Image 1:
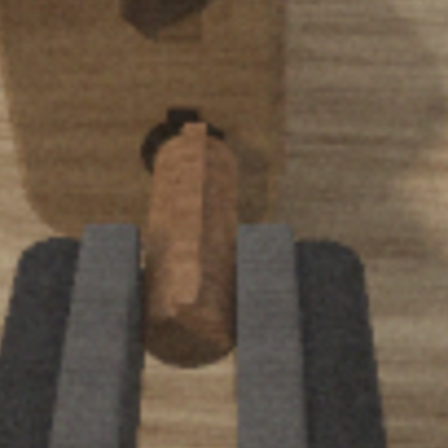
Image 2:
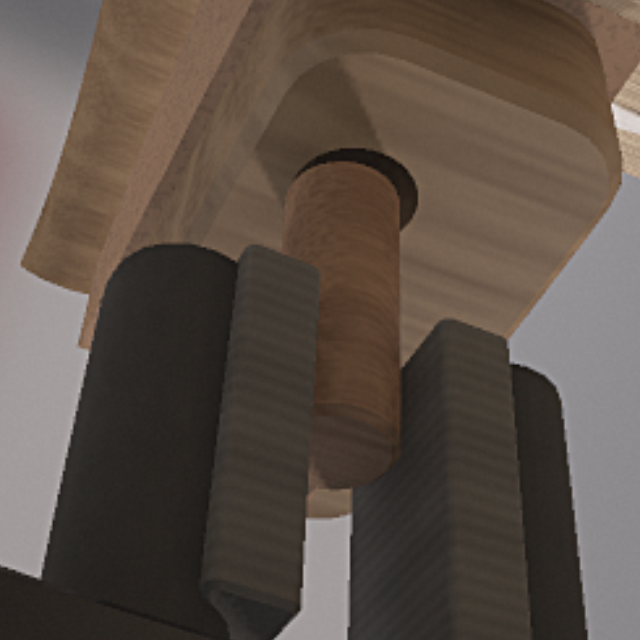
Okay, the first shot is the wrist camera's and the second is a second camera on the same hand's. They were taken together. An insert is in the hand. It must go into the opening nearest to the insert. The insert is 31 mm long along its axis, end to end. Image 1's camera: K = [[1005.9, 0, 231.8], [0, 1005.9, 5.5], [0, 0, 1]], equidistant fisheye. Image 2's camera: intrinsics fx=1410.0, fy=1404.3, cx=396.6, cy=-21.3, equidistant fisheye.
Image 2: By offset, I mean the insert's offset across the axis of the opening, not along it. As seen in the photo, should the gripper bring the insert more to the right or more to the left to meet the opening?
It should bring it more to the right.

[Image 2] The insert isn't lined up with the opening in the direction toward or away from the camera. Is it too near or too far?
Too near
